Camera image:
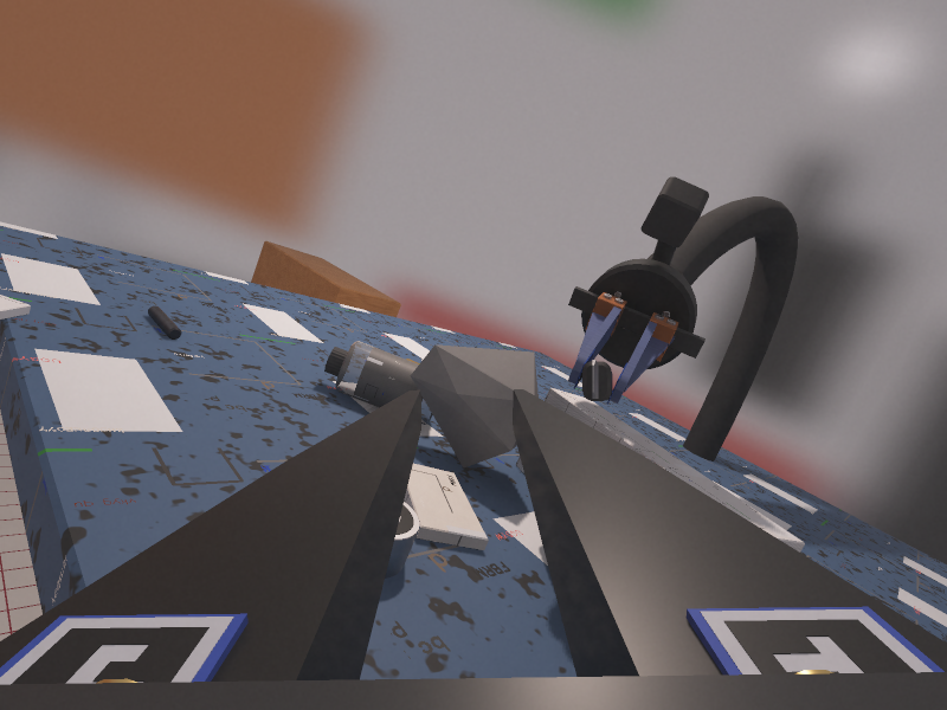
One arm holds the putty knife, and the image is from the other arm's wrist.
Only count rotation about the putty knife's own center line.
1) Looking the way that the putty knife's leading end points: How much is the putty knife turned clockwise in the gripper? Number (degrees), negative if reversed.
25
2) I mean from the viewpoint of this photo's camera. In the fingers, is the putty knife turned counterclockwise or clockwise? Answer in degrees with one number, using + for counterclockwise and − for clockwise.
25
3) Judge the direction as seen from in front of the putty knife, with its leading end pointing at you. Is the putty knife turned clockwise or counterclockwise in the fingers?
counterclockwise
